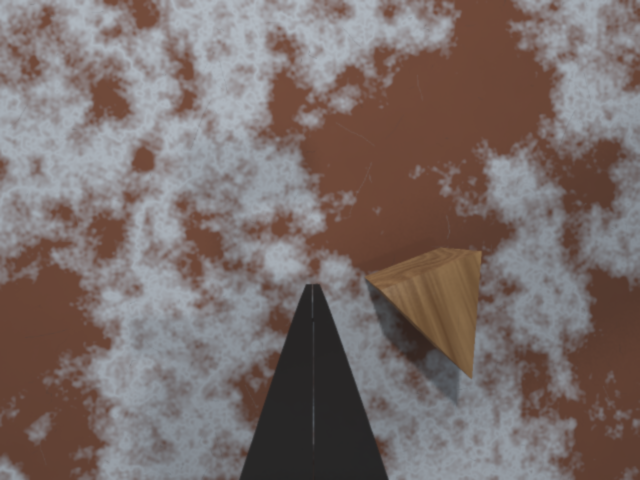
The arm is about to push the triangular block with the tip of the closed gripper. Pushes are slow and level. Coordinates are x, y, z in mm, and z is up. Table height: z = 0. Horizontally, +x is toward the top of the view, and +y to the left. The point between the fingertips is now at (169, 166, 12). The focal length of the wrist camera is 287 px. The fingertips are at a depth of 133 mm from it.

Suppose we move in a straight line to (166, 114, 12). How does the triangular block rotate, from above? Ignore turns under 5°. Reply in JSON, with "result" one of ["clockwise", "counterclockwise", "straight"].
{"result": "clockwise"}
